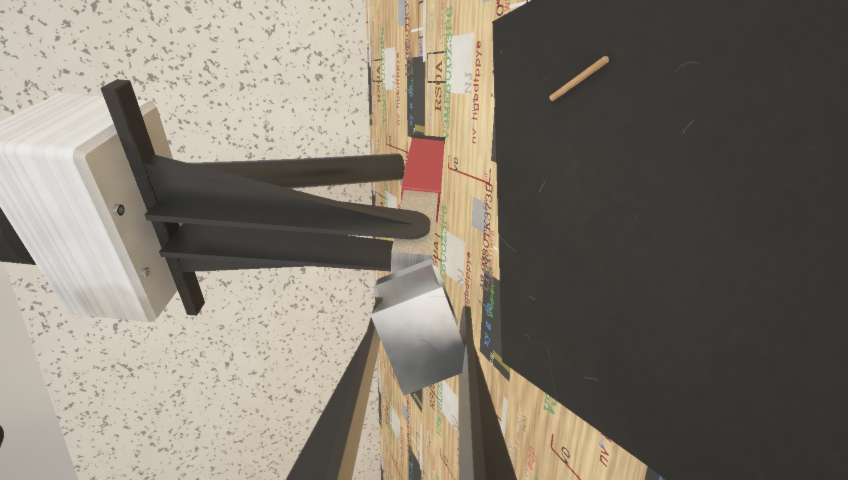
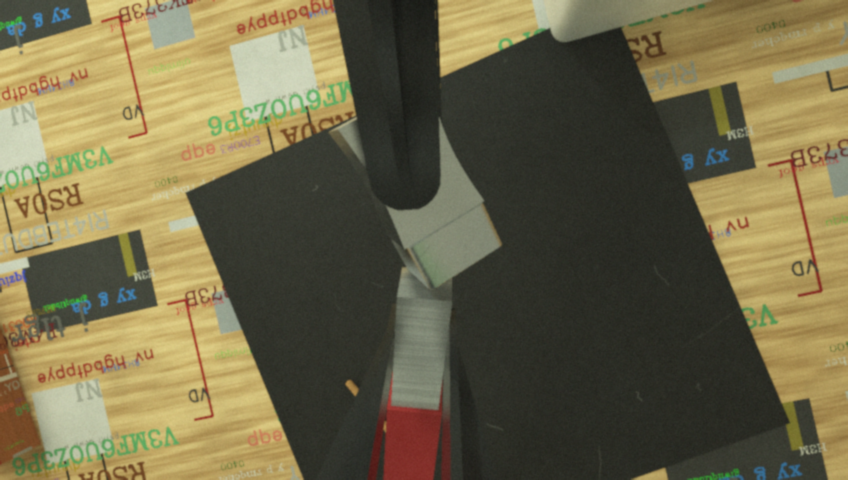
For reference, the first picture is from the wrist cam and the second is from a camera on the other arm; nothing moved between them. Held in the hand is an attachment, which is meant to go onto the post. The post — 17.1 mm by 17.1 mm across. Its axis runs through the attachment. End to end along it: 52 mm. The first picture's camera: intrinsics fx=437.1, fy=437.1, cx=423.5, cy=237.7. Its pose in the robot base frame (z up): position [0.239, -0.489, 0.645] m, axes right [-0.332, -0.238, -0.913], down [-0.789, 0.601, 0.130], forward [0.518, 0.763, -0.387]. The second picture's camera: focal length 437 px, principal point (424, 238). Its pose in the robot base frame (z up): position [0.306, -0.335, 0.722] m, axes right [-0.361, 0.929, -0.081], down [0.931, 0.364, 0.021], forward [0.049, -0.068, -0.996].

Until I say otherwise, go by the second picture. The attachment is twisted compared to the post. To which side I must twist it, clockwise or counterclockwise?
Clockwise
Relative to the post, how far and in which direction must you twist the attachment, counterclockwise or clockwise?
Twist it 25° clockwise.
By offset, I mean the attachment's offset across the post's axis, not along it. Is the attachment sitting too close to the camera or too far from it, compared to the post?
Too far
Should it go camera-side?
Yes.
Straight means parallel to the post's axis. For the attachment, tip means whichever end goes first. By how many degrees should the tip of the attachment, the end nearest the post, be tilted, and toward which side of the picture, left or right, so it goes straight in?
31° to the left
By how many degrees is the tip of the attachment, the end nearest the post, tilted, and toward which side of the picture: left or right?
31° to the right
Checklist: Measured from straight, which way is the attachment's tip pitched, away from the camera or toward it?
The tip is pitched 5° toward the camera.
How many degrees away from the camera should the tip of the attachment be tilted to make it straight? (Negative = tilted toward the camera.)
5°
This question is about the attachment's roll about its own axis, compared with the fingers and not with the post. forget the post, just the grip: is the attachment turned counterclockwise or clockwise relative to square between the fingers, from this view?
counterclockwise
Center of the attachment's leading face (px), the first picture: (414, 297)
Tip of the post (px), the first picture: (411, 268)
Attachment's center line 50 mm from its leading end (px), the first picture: (422, 340)
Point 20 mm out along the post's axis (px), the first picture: (406, 303)
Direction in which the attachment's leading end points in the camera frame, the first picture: [-0.07, -0.13, 0.99]
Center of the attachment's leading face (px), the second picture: (452, 257)
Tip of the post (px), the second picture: (425, 283)
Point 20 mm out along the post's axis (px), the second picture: (430, 229)
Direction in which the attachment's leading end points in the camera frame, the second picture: [0.44, 0.84, 0.32]
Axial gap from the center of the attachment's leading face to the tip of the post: 9.0 mm
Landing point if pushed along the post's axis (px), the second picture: (449, 280)
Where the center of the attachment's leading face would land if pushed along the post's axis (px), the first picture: (416, 282)
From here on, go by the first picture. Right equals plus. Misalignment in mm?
3.0 mm
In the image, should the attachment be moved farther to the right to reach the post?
No
